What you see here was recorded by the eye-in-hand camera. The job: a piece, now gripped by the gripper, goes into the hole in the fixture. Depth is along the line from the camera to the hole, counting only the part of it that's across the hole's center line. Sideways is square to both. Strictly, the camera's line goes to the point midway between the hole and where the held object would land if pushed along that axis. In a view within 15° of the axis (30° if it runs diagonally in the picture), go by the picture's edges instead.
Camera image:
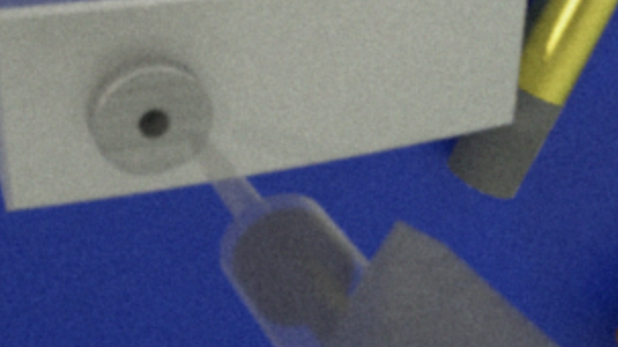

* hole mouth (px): (154, 123)
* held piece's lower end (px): (201, 145)
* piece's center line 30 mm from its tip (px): (293, 268)
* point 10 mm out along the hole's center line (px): (175, 162)
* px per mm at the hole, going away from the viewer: 6.4
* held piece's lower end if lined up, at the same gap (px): (164, 142)
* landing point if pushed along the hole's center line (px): (190, 127)
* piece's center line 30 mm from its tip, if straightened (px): (285, 279)
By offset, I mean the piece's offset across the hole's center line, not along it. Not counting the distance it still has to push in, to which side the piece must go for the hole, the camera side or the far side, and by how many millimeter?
To the camera side, 3 mm.
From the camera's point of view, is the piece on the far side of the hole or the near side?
The far side
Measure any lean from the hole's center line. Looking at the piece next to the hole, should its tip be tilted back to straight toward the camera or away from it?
Its tip should be tilted back toward the camera.
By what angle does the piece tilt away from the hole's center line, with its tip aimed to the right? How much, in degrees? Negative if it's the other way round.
-3
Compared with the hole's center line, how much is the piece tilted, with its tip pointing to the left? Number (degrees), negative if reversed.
3
